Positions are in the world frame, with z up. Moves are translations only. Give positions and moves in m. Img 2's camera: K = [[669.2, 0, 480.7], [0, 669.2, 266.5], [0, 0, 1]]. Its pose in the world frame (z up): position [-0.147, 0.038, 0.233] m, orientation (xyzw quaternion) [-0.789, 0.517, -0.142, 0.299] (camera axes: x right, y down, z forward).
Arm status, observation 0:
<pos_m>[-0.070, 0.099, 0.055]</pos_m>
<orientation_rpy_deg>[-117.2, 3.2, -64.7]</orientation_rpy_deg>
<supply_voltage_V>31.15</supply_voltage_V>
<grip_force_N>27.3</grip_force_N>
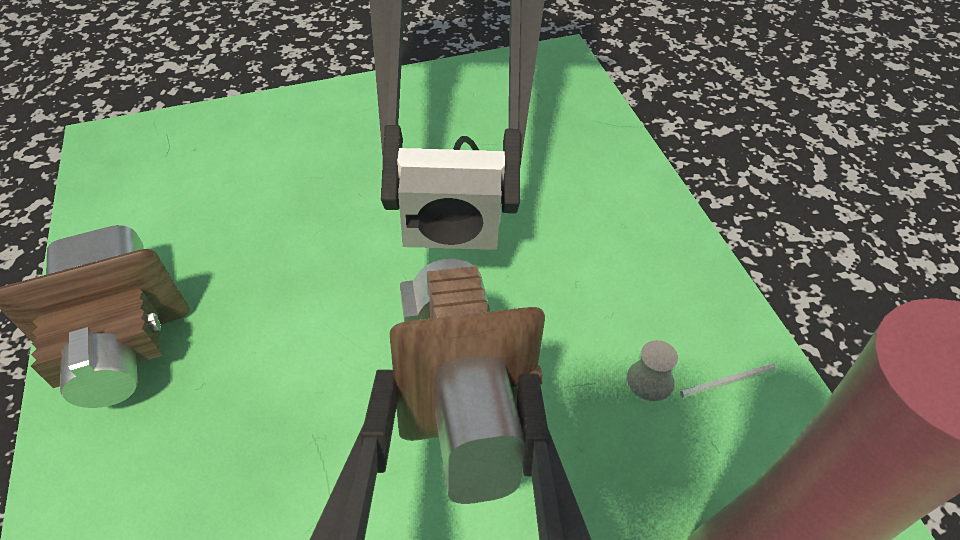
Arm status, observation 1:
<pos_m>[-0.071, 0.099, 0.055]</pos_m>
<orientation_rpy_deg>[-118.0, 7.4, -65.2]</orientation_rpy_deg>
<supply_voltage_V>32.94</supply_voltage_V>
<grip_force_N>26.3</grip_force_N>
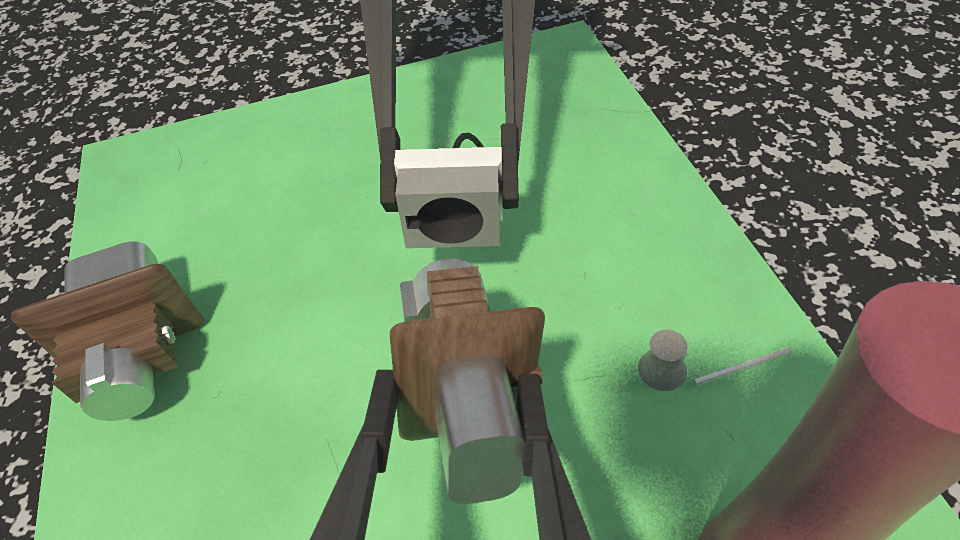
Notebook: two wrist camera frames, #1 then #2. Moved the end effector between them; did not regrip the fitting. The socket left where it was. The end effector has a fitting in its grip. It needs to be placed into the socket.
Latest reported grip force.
26.3 N
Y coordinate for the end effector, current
0.099 m
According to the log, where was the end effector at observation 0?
[-0.070, 0.099, 0.055]
